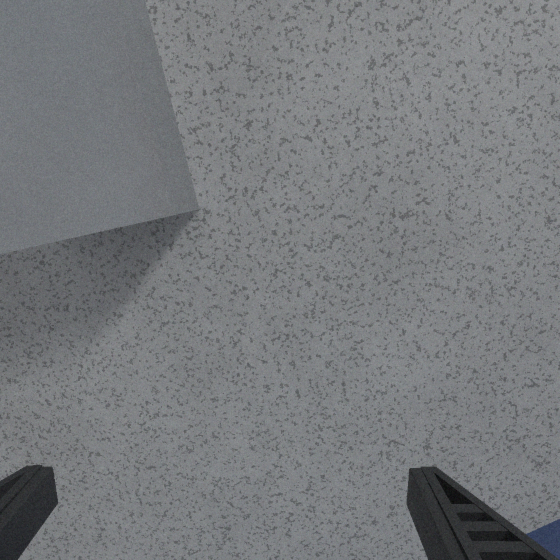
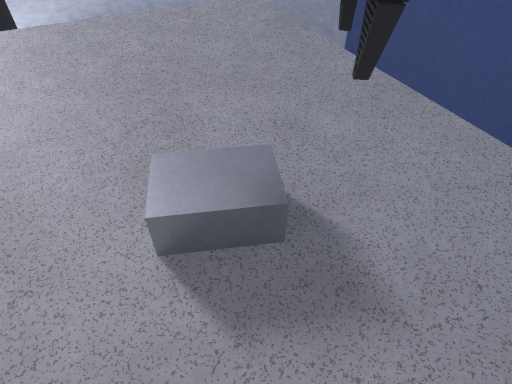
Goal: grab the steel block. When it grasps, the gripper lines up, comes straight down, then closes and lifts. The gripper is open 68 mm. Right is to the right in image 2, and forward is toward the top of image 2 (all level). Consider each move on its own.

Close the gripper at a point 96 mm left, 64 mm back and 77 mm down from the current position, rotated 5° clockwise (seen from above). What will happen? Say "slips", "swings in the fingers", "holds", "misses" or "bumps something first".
bumps something first

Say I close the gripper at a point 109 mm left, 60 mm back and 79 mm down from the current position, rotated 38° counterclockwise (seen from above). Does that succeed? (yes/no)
no

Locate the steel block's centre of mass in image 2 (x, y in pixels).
[217, 197]

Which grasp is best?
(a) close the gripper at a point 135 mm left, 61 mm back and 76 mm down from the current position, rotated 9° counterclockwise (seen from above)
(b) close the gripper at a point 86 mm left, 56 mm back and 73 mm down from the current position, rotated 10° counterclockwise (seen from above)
(b)

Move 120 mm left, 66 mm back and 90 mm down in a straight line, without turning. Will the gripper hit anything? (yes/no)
yes

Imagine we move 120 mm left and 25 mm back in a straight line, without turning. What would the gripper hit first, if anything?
Nothing

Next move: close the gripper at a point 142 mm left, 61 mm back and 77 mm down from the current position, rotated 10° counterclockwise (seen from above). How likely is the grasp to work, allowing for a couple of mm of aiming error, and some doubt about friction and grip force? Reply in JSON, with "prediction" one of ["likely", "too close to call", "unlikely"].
{"prediction": "unlikely"}

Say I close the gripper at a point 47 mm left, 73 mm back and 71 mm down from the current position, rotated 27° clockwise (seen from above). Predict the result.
It slips out as the fingers close.

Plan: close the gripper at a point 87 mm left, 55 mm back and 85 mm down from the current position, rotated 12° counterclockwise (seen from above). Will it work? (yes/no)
yes

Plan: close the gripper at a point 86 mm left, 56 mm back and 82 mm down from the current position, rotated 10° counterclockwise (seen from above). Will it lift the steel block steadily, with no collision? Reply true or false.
true
